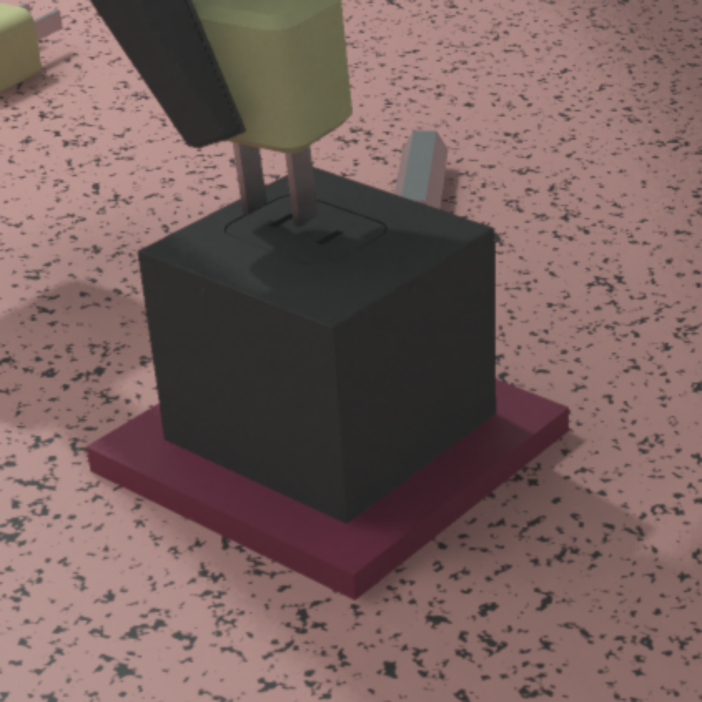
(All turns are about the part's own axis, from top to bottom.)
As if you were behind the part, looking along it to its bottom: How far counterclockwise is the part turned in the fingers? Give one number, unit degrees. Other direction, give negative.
7
